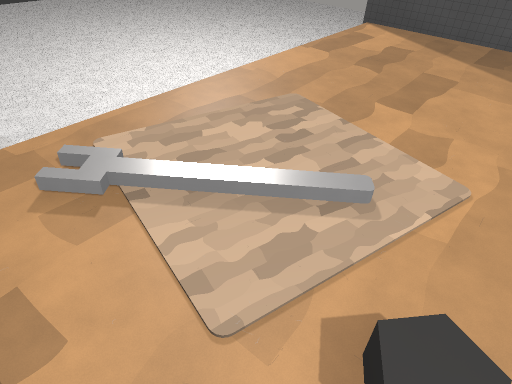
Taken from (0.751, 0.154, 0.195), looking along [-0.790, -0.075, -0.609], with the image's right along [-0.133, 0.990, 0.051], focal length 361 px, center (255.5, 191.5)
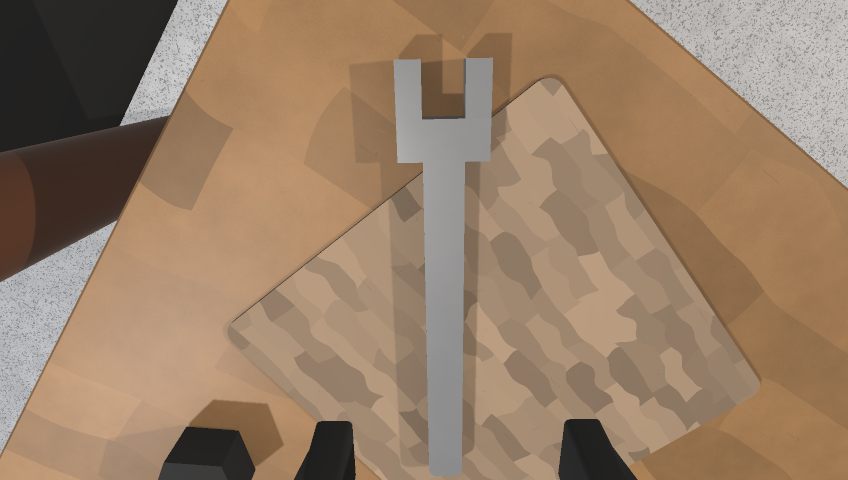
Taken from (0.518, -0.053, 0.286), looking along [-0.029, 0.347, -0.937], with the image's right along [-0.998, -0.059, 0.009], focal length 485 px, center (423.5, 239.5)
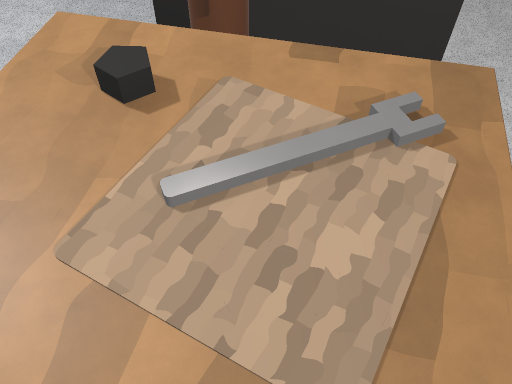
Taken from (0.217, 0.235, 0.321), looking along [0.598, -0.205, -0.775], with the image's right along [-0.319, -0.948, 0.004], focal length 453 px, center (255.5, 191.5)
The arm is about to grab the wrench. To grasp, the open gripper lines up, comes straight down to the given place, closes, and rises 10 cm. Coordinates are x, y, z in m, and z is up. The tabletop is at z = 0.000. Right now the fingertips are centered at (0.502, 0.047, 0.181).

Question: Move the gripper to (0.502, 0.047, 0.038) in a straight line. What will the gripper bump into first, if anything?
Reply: Nothing
